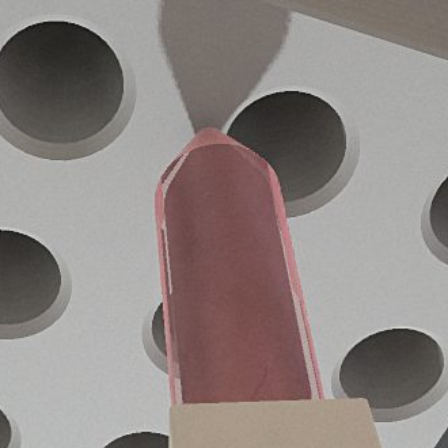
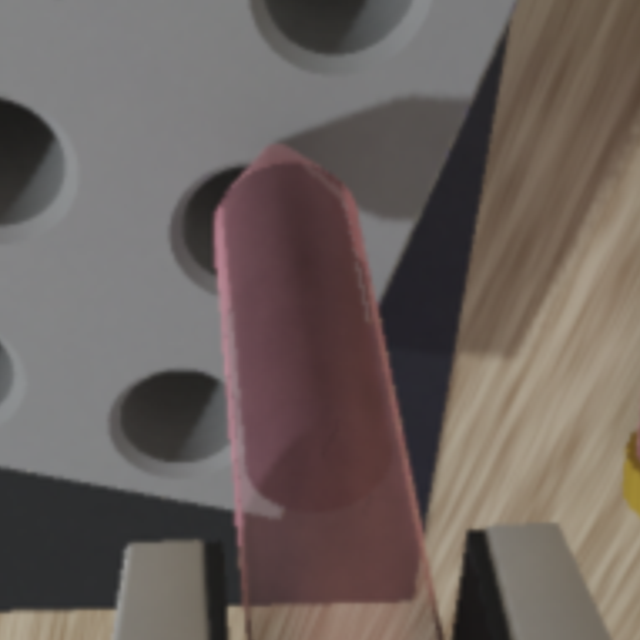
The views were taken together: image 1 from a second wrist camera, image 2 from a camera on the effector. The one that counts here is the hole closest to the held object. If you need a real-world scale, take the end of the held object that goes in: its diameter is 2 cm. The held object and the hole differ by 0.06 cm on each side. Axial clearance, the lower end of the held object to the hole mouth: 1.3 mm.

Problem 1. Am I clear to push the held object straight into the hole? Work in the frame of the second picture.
Not yet. Shift the held object 5 mm to the left and 13 mm away from the viewer. Then push it straight in.
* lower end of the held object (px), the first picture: (208, 140)
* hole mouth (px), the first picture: (286, 154)
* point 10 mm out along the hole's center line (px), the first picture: (293, 187)
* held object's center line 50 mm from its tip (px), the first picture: (236, 329)
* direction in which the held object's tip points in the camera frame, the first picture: [-0.07, -0.73, 0.68]
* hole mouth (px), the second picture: (251, 233)
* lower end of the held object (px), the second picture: (276, 158)
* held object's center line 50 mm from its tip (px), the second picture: (307, 374)
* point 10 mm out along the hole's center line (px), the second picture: (255, 271)
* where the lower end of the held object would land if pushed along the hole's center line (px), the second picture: (276, 153)
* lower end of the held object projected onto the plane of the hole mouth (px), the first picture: (208, 136)
